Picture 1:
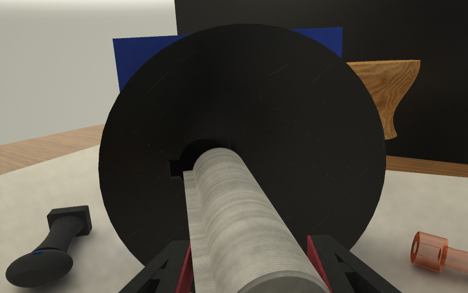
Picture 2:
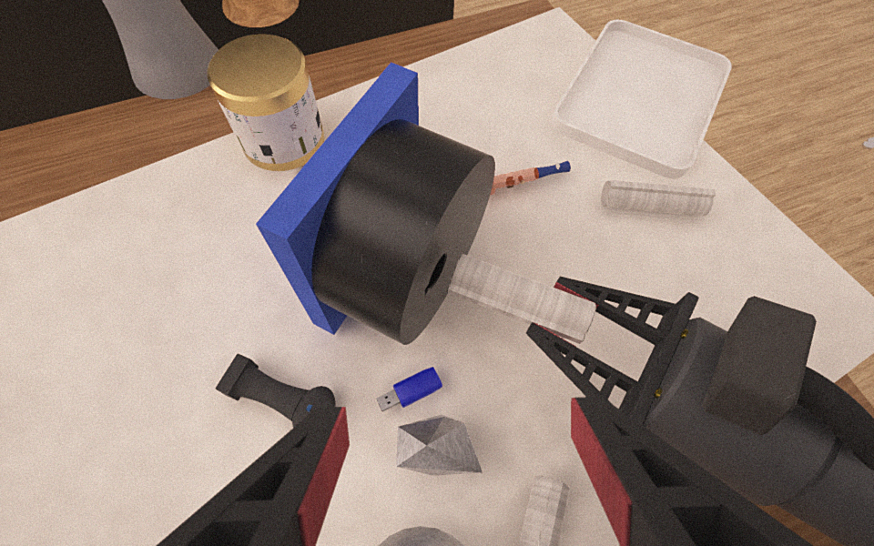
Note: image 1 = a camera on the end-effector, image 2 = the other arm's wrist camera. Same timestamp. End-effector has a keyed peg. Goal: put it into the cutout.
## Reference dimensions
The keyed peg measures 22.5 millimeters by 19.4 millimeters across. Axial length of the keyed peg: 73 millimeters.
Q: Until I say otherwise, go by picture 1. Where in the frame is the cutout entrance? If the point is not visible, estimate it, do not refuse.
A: (204, 166)

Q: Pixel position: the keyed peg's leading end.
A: (218, 172)

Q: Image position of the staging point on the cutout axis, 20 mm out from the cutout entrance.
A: (204, 185)

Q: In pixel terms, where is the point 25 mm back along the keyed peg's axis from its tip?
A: (230, 201)

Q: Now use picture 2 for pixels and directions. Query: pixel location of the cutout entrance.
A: (437, 271)

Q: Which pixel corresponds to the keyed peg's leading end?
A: (455, 270)

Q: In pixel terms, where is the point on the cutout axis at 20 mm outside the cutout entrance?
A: (471, 287)

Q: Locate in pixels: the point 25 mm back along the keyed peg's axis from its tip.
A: (499, 287)

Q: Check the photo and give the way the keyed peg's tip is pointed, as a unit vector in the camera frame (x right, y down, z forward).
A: [-0.93, -0.35, 0.14]

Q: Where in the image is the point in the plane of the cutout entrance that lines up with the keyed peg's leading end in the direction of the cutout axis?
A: (442, 264)

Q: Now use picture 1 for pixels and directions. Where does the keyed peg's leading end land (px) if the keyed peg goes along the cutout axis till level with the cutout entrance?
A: (218, 166)

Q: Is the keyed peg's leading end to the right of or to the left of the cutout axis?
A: right

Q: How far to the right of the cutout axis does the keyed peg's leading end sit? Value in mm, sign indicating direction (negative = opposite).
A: +5

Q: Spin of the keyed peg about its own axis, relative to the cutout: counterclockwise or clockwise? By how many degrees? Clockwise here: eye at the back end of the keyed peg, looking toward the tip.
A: counterclockwise, 1.1 degrees

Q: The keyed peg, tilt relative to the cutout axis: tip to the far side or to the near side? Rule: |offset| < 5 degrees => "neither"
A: neither

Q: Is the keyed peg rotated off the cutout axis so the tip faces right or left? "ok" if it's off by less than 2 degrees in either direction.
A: left

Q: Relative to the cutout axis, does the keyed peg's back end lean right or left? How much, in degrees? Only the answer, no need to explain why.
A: right, 5.7 degrees

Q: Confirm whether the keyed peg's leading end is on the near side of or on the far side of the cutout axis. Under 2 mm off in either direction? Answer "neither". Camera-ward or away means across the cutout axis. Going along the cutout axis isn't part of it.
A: neither

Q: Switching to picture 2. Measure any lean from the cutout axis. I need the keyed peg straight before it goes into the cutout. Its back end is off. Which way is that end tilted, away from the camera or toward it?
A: Away from the camera.

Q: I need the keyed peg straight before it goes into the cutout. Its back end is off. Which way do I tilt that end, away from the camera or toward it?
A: Toward the camera.
